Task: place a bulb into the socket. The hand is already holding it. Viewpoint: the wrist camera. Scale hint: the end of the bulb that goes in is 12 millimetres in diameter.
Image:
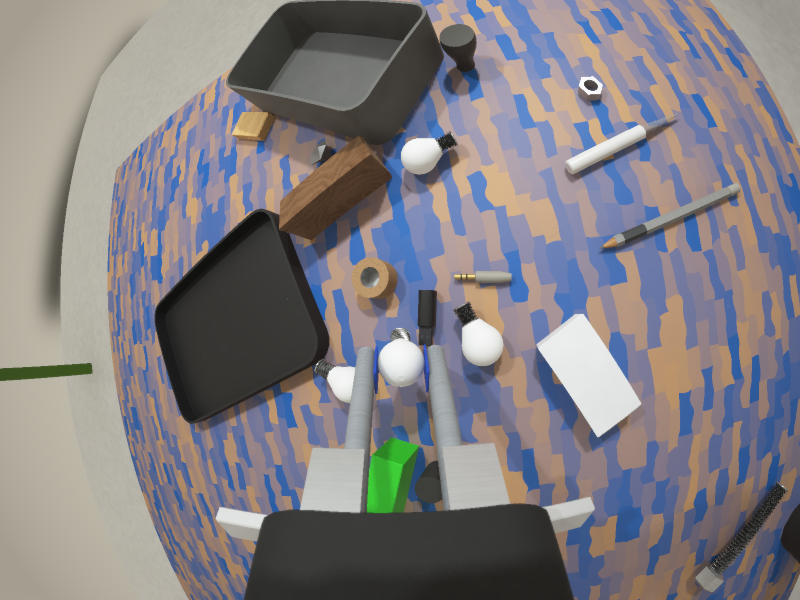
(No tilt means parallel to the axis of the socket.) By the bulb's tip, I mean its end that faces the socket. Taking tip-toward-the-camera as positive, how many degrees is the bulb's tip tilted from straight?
-23 degrees
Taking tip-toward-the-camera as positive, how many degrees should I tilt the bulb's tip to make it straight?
23 degrees
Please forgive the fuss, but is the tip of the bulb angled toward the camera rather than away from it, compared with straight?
No
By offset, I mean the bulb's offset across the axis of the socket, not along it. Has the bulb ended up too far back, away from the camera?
No
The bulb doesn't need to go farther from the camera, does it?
Yes, it does.
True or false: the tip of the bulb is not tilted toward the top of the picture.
False
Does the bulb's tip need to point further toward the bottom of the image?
Yes
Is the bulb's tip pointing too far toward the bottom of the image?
No
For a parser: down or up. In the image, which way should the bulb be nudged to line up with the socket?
up
